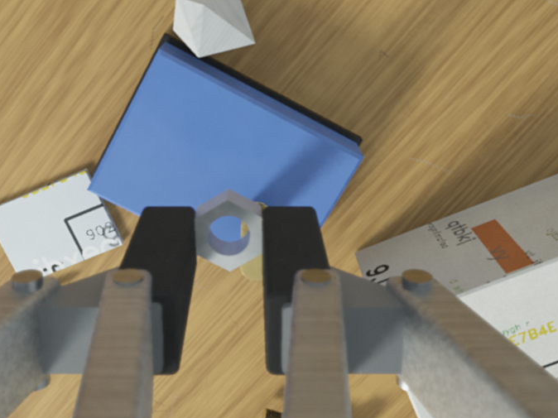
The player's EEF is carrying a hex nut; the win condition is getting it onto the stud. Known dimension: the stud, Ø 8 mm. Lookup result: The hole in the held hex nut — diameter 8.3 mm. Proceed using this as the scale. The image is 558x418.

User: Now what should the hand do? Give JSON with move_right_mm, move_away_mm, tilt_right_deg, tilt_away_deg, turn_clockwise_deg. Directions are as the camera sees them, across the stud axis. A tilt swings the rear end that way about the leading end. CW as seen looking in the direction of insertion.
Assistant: {"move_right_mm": 6.1, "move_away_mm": 13.0, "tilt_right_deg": 0, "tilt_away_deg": 0, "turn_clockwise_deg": 0}
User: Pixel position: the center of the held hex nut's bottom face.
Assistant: (229, 222)
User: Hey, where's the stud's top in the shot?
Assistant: (258, 266)
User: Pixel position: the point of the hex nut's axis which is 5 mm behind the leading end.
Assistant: (228, 232)
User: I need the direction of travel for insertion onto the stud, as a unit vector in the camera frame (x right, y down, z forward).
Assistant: [0.00, -0.23, 0.97]
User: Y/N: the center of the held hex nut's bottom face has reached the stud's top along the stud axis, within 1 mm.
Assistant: no
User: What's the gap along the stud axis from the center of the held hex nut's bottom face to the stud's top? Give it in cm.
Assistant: 0.75 cm
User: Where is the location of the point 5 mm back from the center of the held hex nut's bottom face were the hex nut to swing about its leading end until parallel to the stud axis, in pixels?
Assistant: (228, 232)
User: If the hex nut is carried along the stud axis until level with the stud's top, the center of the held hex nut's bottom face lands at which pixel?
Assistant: (230, 209)
